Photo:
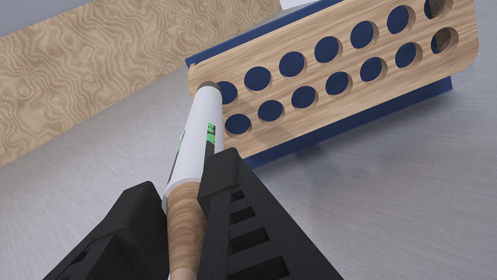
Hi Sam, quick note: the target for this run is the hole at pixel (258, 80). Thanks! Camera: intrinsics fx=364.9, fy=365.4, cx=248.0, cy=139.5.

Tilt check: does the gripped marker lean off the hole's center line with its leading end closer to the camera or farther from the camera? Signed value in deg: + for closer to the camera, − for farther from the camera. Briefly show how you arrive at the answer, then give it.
If it were straight, the gripped marker would be seen about 16° from end-on
It's seen about 11° from end-on
Its rear end leans 16 - 11 = 5° closer to the camera, so its leading end points farther from the camera
=> -5
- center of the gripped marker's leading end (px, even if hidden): (209, 93)
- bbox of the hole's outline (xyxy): [244, 66, 272, 94]
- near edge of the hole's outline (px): (256, 66)
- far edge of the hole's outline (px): (260, 94)
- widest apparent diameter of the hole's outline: 29 px
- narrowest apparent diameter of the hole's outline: 28 px
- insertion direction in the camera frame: [-0.08, -0.40, 0.91]
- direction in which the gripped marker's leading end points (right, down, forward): [-0.07, -0.32, 0.95]
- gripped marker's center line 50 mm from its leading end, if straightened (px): (207, 130)
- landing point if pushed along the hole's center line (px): (209, 89)
